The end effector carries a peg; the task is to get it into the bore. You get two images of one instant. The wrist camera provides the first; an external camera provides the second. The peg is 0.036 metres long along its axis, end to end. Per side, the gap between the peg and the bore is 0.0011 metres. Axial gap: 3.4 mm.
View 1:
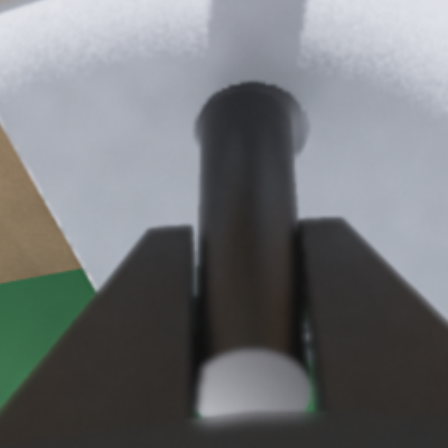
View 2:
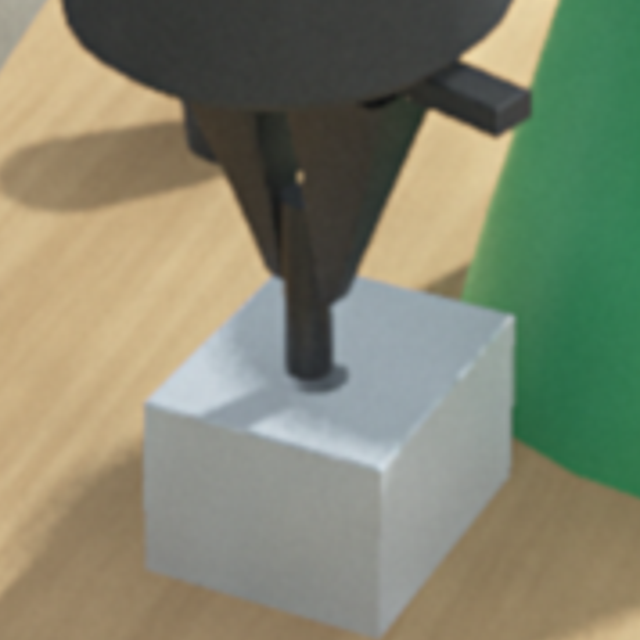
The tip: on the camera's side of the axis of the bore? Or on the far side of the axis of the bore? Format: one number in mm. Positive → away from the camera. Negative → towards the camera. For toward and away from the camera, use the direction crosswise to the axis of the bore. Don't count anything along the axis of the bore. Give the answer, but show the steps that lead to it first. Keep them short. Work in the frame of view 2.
View 2: tip at [309, 366], bore at [317, 376]
View 1: tip at [246, 129], bore at [251, 130]
Let g be the gap along the axis, d the offset away from view 2's camera, and s the offset to the right in view 2
s ≈ -1.4 mm
In view 2 it looks 1.6 mm out along the axis: 0.84 g + 0.55 d = 1.6
In view 1 it looks -0.5 mm across the axis (right is positive): 0.68 d - 0.73 s = -0.5
Solving: g = 3.4 mm, d = -2.2 mm
Answer: -2.2
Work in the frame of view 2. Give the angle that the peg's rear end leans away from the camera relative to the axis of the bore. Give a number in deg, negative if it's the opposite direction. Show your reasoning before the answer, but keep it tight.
If it were straight, the peg would be seen about 57° from end-on
It's seen about 54° from end-on
Its rear end leans 57 - 54 = 3° towards the camera, so its tip points away from the camera
Answer: -3
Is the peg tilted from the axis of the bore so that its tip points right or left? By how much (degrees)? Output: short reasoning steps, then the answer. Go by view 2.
Tip at [309, 366]
30 mm back along its center line: [306, 222]
If it were straight, that would be at [310, 217]
The difference has a component of 3.3 px left
At about 5.88 px/mm, that's 3.3 / 5.88 = 0.6 mm
Its rear end leans asin(0.6 / 30) = 1° that way, so its tip points right
Answer: Right, 1°
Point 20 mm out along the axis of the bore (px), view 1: [260, 266]
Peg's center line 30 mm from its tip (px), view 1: [250, 342]
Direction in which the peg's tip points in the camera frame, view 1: [-0.01, -0.66, 0.75]
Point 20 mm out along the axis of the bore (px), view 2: [317, 277]
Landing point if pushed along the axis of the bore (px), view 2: [309, 383]
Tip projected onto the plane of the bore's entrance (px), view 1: [245, 109]
